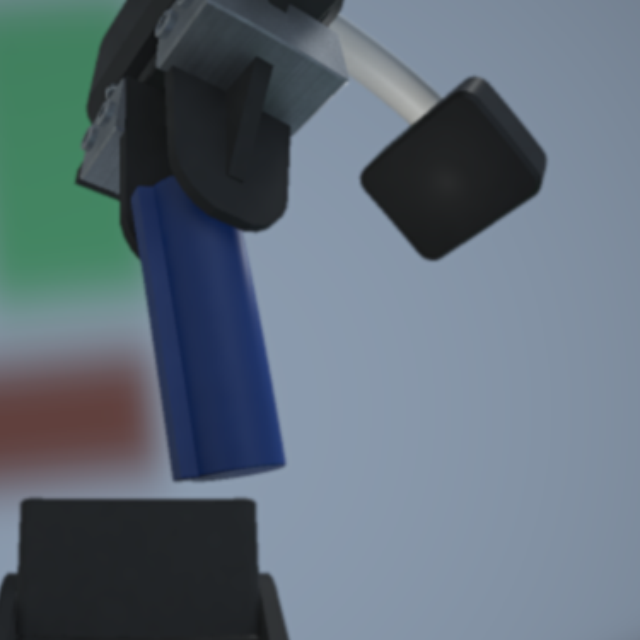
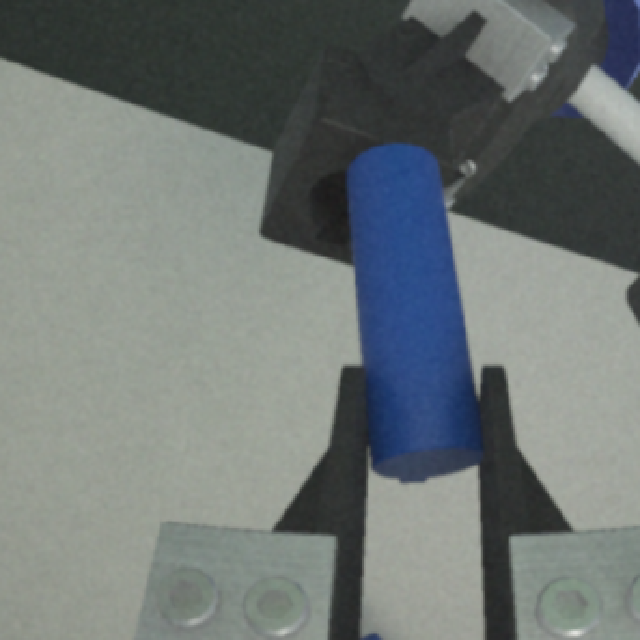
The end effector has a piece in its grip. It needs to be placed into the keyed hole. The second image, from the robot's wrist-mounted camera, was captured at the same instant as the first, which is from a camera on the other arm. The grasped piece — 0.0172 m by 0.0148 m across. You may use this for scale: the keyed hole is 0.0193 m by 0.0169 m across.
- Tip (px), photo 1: [238, 474]
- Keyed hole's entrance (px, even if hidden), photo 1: [138, 517]
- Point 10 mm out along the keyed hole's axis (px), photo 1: [138, 452]
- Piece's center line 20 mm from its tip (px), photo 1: [217, 346]
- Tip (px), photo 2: [393, 172]
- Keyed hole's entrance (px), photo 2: [353, 205]
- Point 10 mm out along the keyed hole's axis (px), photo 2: [352, 246]
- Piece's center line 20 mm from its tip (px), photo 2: [406, 281]
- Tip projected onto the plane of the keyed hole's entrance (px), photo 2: [392, 147]
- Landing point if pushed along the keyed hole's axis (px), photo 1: [239, 516]

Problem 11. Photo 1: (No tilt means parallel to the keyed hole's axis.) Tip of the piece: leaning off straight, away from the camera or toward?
Away

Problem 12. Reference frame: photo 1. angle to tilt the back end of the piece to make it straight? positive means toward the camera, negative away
-9.5°

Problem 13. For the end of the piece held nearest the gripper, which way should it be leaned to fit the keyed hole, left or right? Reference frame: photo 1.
right

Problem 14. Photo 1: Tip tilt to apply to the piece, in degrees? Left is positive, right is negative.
+7.0°

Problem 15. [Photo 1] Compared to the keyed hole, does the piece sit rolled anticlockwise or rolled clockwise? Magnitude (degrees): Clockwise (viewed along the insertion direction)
Anticlockwise, 15.4°
